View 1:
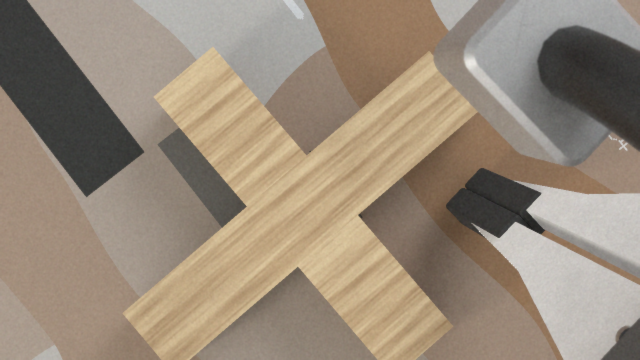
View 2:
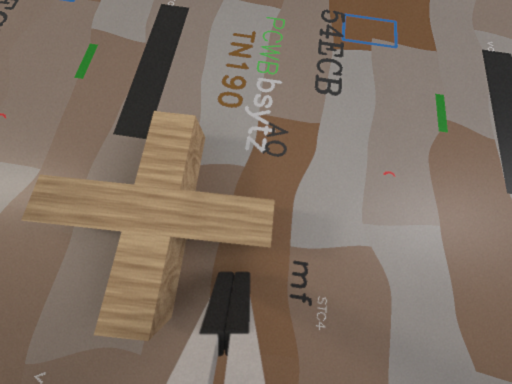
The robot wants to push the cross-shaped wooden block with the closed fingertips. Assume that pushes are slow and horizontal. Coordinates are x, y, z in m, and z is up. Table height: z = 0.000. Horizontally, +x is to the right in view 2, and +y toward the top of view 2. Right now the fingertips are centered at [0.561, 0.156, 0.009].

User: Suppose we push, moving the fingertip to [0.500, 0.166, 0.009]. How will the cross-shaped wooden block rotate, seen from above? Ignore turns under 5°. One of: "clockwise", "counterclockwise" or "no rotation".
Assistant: clockwise

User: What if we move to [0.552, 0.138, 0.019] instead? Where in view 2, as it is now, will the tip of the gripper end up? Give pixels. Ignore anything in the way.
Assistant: [214, 320]

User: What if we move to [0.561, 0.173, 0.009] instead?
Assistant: [235, 250]

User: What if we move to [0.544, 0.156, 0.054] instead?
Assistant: [178, 307]
